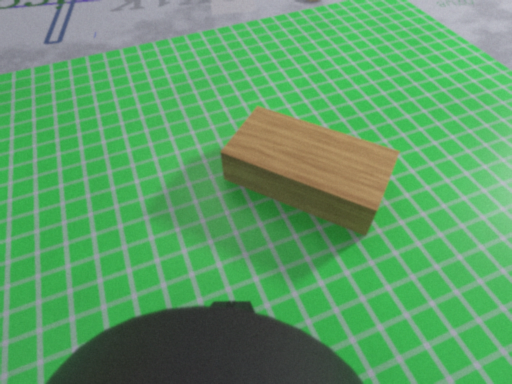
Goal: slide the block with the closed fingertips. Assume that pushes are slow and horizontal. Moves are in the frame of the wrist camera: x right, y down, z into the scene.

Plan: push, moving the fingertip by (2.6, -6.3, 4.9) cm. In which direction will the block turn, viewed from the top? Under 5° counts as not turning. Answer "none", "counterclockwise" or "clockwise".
clockwise
